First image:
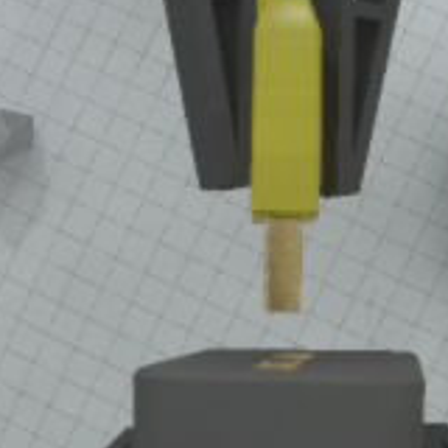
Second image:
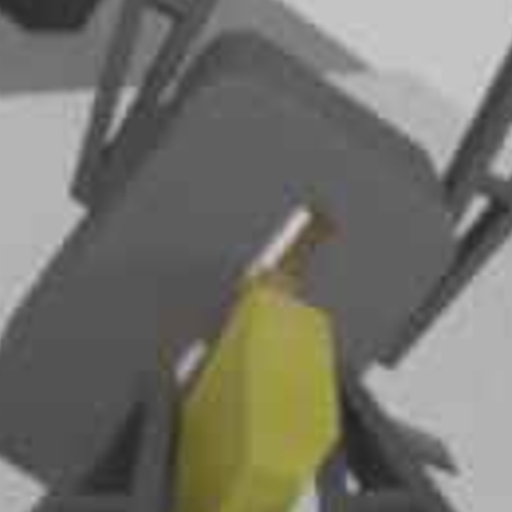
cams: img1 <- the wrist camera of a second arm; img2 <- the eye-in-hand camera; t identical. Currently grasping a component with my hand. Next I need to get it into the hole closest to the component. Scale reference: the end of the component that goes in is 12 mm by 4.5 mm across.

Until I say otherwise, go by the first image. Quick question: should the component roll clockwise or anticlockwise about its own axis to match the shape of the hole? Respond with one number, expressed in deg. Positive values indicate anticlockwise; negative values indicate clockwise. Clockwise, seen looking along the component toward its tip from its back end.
-9

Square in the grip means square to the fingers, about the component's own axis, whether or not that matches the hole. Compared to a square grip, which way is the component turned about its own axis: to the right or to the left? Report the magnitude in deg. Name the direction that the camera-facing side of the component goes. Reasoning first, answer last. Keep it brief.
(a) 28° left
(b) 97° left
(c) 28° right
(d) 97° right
Across its tip, its midline runs from (264, 311) to (298, 311)
Square in the fingers, that would run from (266, 311) to (296, 311)
So it's rolled about 28° to the left
=> a

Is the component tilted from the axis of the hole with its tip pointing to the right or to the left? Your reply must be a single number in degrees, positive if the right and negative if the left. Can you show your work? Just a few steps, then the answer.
Tip at (281, 311)
30 mm back along its center line: (284, 85)
If it were straight, that would be at (285, 85)
The difference has a component of 0.7 px to the left
At about 7.49 px/mm, that's 0.7 / 7.49 = 0.1 mm
Its back end leans asin(0.1 / 30) = 0° that way
=> 0

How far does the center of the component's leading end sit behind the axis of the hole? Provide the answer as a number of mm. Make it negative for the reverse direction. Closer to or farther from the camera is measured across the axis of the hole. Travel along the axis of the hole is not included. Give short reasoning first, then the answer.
The first image: tip at (281, 311), hole at (277, 365)
The second image: tip at (255, 317), hole at (285, 253)
Let g be the gap along the axis, d the offset away from the first image's camera, and s the offset to the right in the first image
s ≈ 0.5 mm
In the first image it looks 7.1 mm out along the axis: 1.0 g + 0.07 d = 7.1
In the second image it looks 6.8 mm out along the axis: 0.36 g + 0.81 d - 0.47 s = 6.8
Solving: g = 6.7 mm, d = 5.7 mm
=> 5.7
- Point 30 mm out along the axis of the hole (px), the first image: (280, 128)
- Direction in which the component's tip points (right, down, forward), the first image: [-0.01, 1.00, -0.04]
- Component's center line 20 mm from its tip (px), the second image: (253, 401)
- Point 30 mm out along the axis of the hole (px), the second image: (287, 371)
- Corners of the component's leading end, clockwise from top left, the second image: (261, 261), (299, 279), (249, 370), (212, 353)
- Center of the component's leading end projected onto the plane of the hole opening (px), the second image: (256, 293)
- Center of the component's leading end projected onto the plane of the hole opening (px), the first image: (281, 362)

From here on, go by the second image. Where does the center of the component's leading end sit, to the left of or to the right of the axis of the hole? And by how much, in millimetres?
Left, 3.2 mm

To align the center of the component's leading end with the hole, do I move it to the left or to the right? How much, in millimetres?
Right, 3.2 mm
